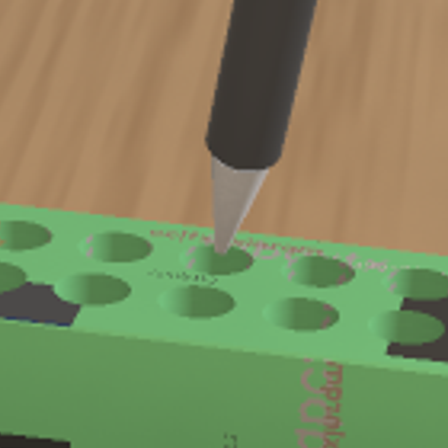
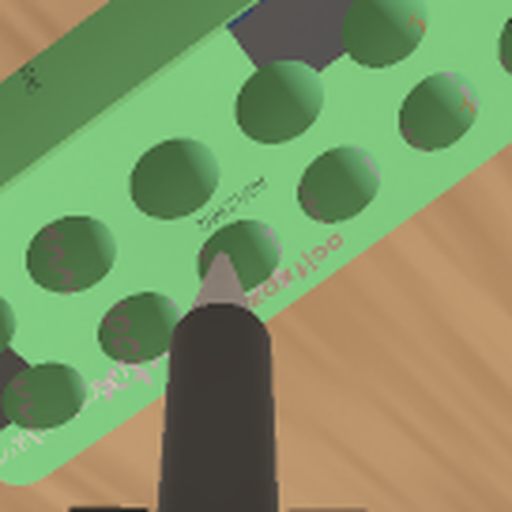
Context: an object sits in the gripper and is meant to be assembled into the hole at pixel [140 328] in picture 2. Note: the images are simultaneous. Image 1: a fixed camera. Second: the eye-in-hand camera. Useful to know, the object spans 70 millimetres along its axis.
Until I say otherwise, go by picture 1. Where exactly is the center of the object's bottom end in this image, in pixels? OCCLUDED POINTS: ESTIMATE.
[220, 250]

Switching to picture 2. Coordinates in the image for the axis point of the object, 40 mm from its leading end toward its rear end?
[218, 503]

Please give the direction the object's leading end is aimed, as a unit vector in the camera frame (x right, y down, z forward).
[0.01, -0.37, 0.93]

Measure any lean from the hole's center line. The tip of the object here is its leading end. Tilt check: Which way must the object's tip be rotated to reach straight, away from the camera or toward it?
The tip must be rotated 13° toward the camera.

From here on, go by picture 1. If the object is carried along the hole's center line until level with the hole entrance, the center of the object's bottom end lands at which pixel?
[220, 272]

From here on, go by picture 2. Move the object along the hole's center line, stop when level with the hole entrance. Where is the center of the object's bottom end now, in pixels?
[213, 243]

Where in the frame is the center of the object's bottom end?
[221, 259]

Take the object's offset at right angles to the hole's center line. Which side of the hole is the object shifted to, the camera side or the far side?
The camera side, 6.1 mm.

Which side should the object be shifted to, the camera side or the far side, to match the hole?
The far side, 6.1 mm.

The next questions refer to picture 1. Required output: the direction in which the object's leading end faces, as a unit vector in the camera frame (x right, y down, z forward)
[-0.24, 0.63, 0.74]

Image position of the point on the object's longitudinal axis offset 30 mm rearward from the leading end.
[262, 58]

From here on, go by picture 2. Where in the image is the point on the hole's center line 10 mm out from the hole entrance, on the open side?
[166, 387]

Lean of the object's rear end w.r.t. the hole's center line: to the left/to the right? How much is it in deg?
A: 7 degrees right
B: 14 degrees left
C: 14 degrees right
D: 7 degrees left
B

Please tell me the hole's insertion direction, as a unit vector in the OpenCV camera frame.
[-0.30, -0.47, 0.83]

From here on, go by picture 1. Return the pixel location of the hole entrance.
[317, 271]

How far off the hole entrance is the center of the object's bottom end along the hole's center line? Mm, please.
3.0 mm

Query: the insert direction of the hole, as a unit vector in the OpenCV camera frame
[-0.08, 0.84, 0.53]

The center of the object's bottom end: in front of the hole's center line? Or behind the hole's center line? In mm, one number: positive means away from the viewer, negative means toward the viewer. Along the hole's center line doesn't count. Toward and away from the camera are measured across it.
-1.8

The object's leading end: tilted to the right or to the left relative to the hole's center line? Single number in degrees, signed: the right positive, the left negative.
-8
